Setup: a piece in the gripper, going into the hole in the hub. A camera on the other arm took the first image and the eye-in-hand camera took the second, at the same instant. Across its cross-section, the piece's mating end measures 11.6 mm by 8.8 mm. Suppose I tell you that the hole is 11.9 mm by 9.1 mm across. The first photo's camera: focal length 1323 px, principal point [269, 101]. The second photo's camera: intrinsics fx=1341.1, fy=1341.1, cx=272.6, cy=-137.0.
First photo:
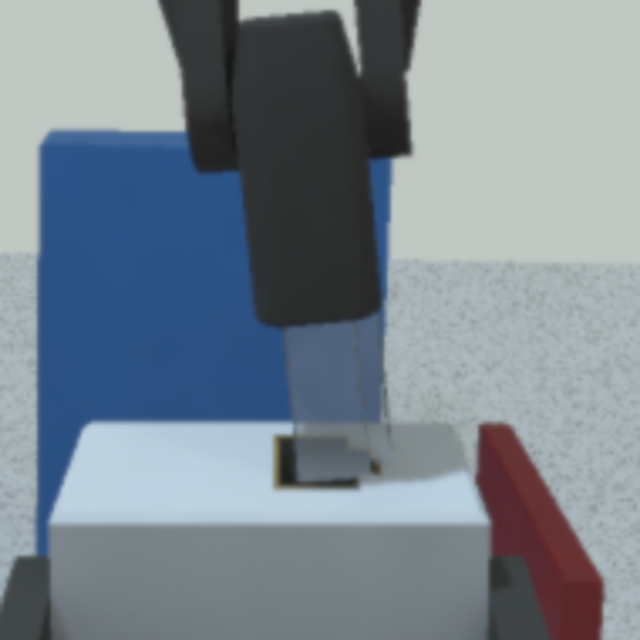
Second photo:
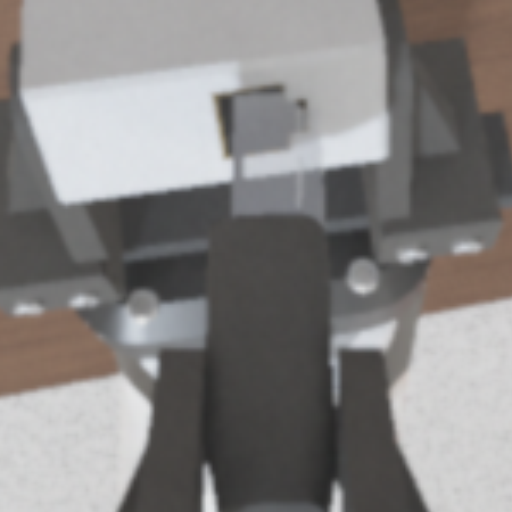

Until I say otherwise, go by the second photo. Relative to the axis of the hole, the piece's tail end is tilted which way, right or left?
Left
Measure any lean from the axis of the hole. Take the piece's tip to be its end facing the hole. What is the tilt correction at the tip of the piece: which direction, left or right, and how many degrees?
Left, 5.8°
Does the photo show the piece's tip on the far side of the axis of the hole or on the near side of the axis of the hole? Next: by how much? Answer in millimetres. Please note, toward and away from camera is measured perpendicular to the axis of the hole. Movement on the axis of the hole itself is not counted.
Near side, 0.1 mm
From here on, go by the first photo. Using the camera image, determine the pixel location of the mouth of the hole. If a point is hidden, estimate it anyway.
[313, 460]
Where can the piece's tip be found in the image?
[332, 455]
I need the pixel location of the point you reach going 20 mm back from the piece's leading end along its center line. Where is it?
[312, 249]
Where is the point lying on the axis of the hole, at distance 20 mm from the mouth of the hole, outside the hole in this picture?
[314, 253]
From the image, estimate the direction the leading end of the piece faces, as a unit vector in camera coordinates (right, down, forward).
[0.10, 0.99, 0.14]
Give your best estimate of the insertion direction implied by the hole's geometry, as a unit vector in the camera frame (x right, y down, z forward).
[0.00, 0.99, 0.14]
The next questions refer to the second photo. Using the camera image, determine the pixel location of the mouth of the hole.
[252, 122]
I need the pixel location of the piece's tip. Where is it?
[269, 123]
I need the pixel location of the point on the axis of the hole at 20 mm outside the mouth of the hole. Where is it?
[273, 294]
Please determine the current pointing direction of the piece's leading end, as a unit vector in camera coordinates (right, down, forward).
[-0.01, -0.71, 0.71]
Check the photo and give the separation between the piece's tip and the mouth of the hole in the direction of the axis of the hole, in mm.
0.5 mm
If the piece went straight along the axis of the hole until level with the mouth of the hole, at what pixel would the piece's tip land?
[268, 119]
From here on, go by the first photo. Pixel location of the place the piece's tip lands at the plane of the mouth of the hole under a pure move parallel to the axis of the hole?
[332, 460]
